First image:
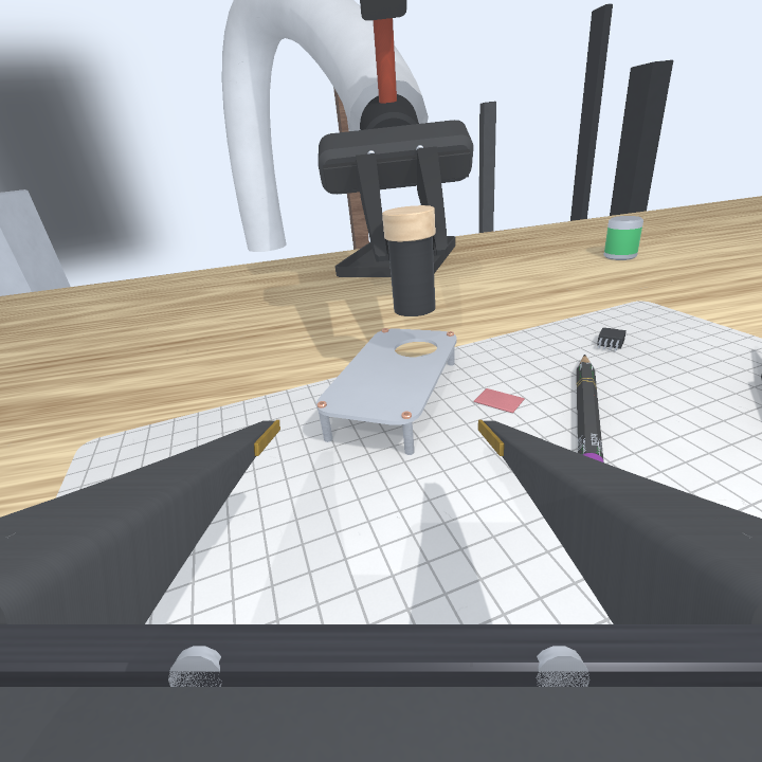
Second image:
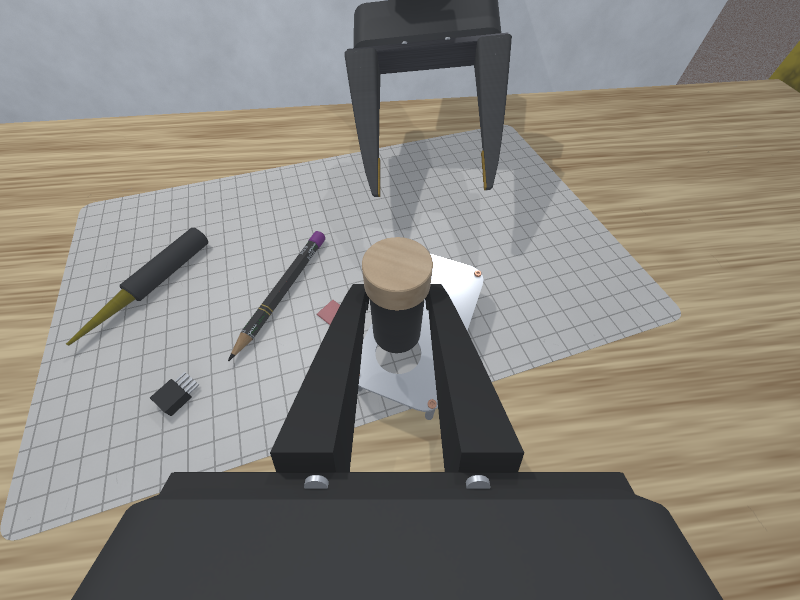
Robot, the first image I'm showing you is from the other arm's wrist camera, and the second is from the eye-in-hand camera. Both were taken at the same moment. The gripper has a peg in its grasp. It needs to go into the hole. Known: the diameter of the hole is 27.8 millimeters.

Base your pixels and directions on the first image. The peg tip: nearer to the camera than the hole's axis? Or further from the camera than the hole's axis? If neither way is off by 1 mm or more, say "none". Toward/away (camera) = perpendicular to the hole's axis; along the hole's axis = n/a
none

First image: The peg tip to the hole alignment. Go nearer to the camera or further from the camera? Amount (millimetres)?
0 mm

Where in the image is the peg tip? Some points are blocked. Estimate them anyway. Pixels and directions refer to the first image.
(414, 308)

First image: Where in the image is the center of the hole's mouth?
(415, 347)

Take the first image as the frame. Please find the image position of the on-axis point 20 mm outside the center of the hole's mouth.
(413, 318)

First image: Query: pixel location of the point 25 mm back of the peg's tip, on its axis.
(412, 268)

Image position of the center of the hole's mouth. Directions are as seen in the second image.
(398, 352)

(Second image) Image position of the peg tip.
(396, 331)

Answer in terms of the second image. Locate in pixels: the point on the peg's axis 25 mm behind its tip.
(397, 306)

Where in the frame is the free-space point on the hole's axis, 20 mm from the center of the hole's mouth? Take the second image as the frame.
(398, 336)

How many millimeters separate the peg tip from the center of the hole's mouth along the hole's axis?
26 mm

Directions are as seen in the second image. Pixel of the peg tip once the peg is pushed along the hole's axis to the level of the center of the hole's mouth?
(396, 352)

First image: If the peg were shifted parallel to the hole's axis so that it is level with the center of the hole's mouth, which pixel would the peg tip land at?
(417, 347)
